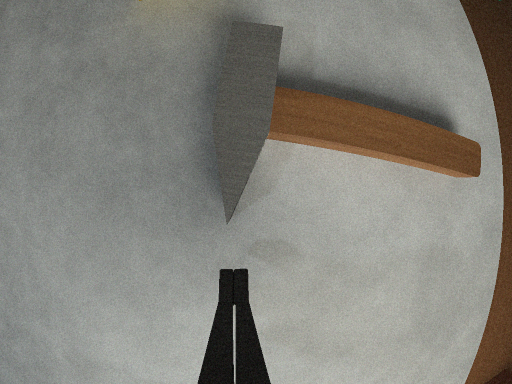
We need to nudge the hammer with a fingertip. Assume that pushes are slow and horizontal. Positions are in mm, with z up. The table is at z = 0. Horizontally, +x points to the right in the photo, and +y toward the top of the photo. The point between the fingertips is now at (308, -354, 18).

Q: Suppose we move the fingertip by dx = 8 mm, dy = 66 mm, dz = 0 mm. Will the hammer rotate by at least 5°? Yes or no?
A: Yes
